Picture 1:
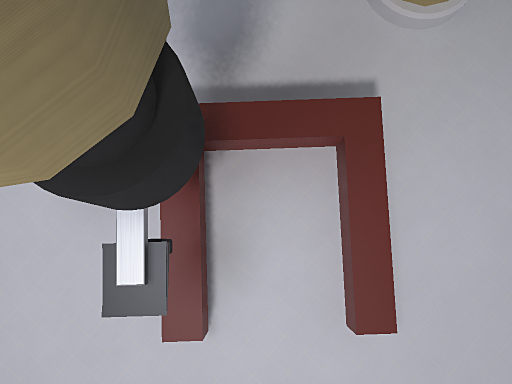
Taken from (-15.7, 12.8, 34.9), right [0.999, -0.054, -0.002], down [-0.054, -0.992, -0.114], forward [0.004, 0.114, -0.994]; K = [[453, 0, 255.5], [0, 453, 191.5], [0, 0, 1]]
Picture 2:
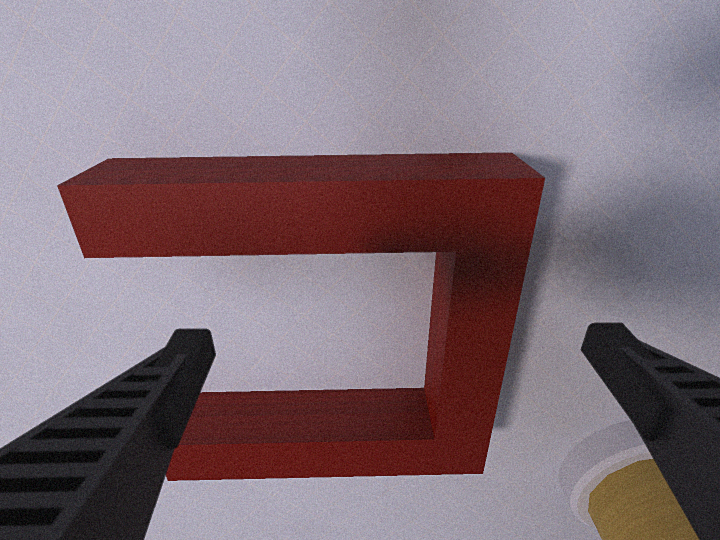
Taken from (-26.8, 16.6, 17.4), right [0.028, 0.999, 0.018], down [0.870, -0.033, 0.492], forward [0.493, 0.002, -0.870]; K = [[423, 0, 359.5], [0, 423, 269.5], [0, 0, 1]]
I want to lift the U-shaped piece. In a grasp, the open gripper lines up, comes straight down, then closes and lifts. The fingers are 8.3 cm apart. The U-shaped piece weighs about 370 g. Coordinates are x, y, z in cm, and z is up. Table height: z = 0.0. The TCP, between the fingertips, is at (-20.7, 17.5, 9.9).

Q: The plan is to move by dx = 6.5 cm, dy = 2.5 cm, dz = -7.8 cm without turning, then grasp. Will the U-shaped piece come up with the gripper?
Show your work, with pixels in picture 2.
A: Open fingertips: (345, 342) and (525, 339)
Their height above the table: 2.1 cm
Way in: clear.
The fingers overlap it by 1.3 cm from their tips.
Width at the pads: 2.7 cm
Once gripped, the pads press on it head-on.
Weight: about 370 g
Center of mass: (354, 335), 5.5 cm horizontally from the middle of where it's gripped
The pads can hold that.
Answer: Yes.
